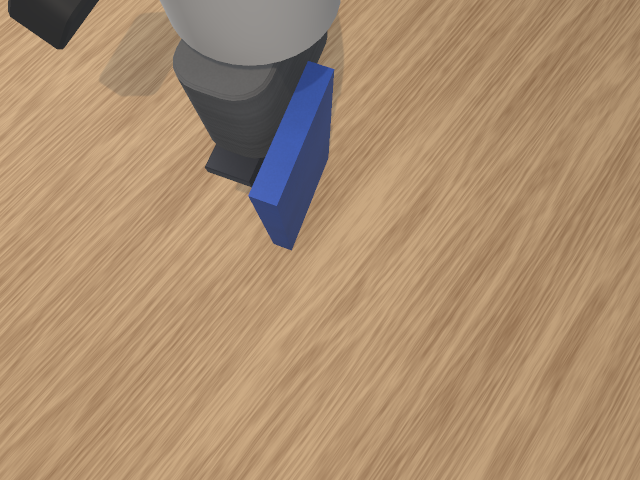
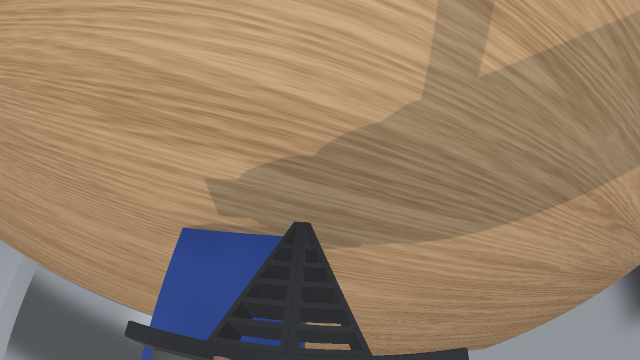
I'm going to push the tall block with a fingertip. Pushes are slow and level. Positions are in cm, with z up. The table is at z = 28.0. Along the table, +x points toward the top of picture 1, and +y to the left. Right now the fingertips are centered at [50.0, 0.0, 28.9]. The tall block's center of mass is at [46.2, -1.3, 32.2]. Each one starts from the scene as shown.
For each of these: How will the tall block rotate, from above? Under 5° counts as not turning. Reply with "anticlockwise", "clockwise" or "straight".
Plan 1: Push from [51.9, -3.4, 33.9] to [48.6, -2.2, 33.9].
straight
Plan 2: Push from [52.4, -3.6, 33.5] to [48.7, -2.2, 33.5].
straight
